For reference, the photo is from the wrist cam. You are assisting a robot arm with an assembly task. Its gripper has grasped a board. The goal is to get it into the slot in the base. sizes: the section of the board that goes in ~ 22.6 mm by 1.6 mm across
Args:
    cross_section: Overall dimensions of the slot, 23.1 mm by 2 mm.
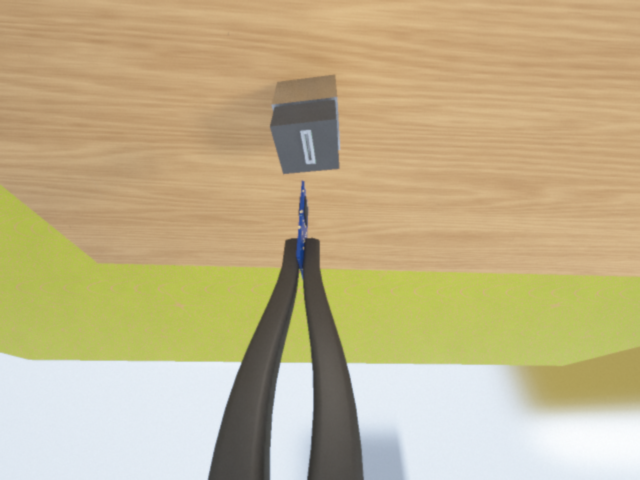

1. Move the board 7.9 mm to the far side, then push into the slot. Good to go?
Not yet. Twist the board 3° counterclockwise, as seen from its back end. Then make that move, and slide it straight in.
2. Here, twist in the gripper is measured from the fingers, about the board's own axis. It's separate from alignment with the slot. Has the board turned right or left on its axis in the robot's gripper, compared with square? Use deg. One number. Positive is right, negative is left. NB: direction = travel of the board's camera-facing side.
-3
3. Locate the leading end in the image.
(305, 195)
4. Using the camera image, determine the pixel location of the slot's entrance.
(308, 148)
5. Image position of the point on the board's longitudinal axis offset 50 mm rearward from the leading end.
(301, 265)
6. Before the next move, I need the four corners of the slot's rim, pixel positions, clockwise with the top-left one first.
(304, 134), (307, 134), (311, 160), (309, 161)
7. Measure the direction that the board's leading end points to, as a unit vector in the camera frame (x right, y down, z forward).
[0.00, -0.79, 0.61]
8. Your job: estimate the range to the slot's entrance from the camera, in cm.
20.8 cm
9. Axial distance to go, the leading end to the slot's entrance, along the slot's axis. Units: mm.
62.2 mm
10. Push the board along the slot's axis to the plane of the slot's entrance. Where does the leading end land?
(308, 138)
